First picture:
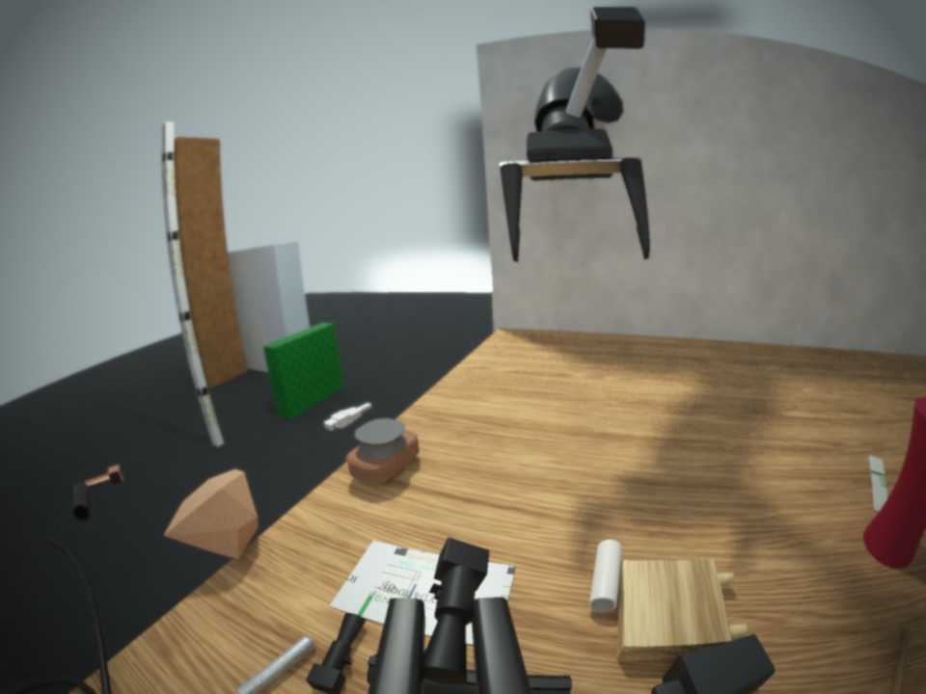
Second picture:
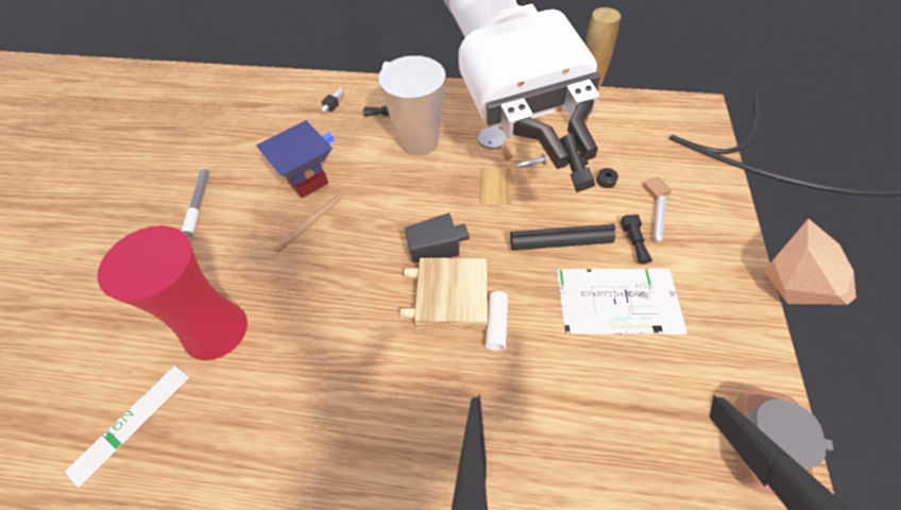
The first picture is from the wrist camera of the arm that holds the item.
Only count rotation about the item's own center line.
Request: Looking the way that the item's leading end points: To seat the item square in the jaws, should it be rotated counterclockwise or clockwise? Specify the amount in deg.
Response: Counterclockwise, 19°

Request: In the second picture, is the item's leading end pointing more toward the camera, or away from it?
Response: Toward

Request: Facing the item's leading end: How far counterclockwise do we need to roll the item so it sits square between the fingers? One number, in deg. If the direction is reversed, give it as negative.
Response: -19
